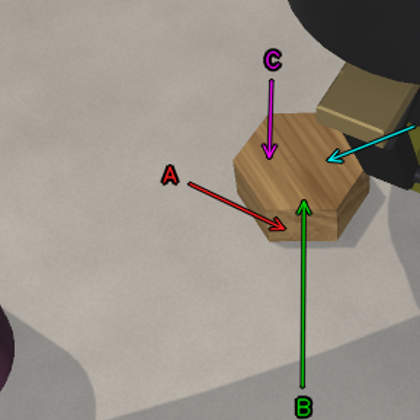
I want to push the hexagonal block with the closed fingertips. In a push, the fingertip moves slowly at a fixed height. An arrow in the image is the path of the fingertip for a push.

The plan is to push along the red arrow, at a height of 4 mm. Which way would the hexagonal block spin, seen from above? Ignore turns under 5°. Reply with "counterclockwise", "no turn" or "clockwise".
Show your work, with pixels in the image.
The push goes from [189, 183] to [283, 228].
In the image, it goes mostly right.
The center of mass is at [302, 176]. Projected to the push's height, it's at [303, 184].
The push's line passes below the center of mass.
Pushing right, below the center of mass, turns it counterclockwise.
Answer: counterclockwise
